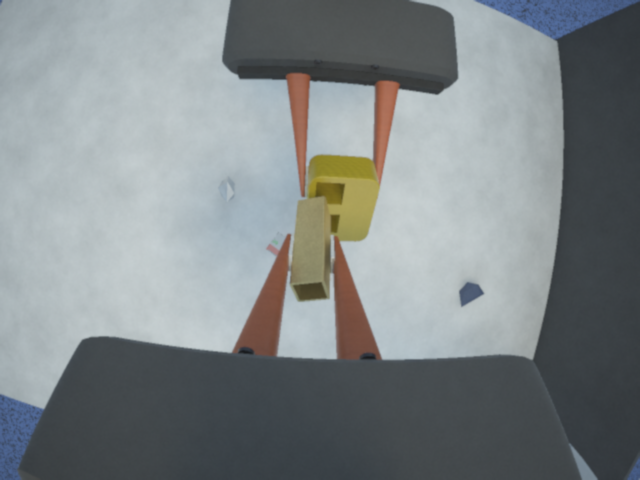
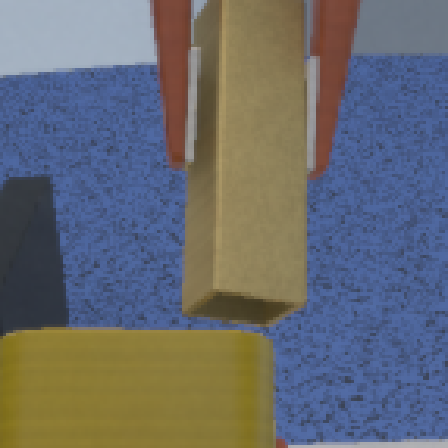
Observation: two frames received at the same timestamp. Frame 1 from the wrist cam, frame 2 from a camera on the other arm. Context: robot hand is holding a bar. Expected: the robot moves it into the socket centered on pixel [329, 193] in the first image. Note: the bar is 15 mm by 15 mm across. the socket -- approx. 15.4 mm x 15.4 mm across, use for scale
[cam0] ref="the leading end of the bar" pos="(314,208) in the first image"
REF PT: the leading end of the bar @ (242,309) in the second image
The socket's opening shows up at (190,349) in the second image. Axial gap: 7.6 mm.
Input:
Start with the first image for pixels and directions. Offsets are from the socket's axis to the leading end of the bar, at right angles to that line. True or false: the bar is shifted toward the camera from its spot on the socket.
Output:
False
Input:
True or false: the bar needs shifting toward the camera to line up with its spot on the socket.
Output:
True
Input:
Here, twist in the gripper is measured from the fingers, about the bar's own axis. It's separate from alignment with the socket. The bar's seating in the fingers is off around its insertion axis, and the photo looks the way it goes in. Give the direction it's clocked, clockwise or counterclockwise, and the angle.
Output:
counterclockwise, 15°
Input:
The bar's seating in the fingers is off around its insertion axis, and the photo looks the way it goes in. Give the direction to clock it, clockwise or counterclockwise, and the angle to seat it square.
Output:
clockwise, 15°
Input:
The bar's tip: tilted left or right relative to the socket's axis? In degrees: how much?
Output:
Right, 3 degrees
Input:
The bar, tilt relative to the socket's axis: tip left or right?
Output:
Right
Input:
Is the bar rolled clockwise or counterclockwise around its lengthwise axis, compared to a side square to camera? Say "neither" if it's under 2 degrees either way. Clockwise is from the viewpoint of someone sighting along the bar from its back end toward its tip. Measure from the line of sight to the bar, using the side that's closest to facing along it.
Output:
Counterclockwise
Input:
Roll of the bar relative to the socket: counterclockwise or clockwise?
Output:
Counterclockwise
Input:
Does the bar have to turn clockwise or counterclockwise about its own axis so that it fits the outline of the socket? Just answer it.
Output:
Clockwise
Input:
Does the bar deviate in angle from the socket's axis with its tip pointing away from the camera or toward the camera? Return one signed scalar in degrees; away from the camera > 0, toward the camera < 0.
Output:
1
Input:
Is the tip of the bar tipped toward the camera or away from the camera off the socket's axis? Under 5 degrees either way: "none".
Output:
none
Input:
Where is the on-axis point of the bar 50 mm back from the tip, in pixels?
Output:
(310,286)
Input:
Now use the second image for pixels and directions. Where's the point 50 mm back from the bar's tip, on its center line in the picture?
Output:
(247,26)
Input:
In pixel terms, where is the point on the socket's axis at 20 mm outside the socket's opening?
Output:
(188,221)
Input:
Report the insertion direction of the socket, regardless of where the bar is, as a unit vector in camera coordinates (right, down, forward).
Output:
[0.00, 0.99, -0.16]
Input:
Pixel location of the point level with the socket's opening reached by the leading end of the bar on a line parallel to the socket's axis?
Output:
(243,358)
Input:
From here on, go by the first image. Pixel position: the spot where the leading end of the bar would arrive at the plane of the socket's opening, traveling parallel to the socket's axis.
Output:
(314,199)
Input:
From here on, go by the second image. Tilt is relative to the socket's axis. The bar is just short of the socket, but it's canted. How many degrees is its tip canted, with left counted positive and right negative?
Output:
+3°
